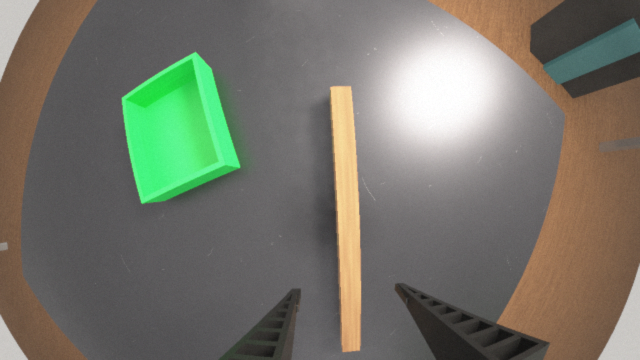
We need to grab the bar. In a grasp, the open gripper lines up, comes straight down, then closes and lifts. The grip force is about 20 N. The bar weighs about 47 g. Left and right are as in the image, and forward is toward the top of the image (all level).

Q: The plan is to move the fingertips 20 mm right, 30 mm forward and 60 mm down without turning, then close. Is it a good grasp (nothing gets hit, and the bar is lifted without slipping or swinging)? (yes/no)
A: yes
